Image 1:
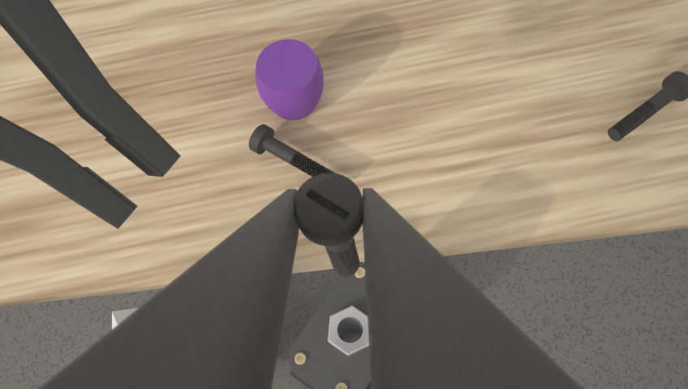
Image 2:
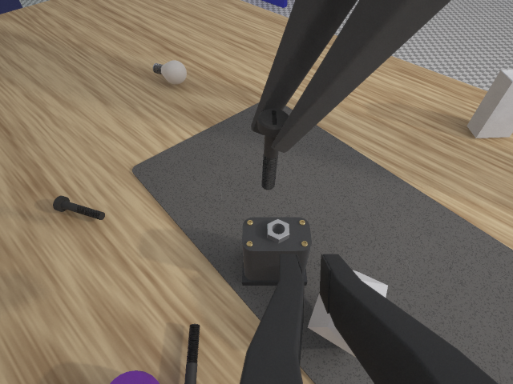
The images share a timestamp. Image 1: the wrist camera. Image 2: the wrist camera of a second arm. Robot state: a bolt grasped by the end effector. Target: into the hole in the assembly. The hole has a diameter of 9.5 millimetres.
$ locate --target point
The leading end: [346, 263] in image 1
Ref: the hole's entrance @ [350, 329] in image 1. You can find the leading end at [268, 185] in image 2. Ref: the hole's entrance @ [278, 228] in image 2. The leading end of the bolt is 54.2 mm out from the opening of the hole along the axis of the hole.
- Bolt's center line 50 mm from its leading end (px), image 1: [327, 204]
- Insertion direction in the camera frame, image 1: [0.04, 0.37, 0.93]
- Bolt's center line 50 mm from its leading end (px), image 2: [274, 117]
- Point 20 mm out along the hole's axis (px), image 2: [279, 212]
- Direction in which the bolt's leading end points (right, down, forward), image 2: [-0.03, 0.62, 0.78]
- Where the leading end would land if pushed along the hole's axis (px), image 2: [266, 235]
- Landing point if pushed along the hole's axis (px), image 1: [350, 301]

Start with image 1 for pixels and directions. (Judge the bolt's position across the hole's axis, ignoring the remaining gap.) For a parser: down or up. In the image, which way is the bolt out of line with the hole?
up

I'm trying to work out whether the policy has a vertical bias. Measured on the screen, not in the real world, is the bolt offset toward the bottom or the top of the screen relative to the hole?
Top

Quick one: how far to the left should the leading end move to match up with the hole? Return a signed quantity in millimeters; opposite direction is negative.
+0.4

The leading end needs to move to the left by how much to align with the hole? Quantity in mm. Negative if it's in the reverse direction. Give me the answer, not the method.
+0.4

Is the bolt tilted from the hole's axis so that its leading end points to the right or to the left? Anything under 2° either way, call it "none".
Right
